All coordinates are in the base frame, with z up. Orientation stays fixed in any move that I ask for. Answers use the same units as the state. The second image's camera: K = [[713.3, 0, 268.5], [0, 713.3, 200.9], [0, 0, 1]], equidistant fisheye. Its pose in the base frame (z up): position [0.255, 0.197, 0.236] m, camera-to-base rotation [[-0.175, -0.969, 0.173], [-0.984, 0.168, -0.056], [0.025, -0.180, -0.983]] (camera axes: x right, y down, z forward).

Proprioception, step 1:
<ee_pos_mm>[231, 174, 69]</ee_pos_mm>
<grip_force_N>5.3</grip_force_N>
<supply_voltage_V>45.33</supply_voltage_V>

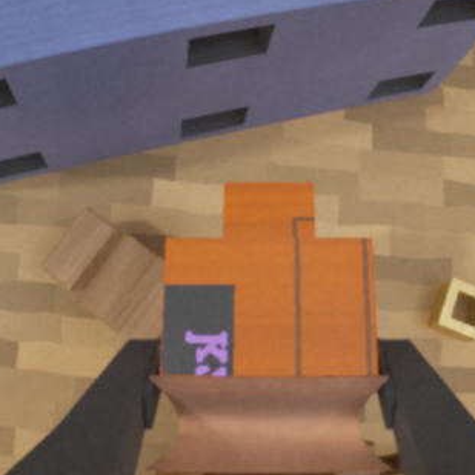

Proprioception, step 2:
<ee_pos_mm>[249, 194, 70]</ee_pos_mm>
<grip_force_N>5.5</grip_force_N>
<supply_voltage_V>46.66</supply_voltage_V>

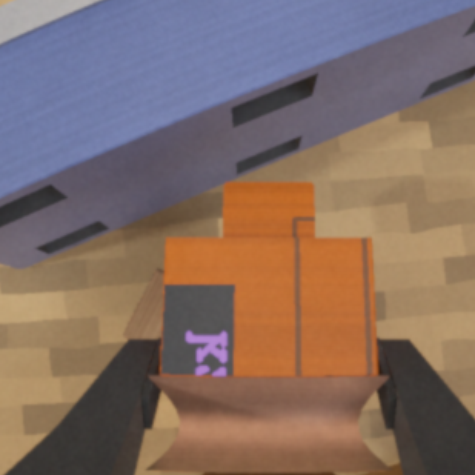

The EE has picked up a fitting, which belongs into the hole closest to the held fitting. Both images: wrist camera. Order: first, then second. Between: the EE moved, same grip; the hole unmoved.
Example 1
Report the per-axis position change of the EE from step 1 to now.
[18, 20, 1]
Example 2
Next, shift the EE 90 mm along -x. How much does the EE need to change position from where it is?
[-90, 0, 0]
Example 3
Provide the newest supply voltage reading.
46.66 V
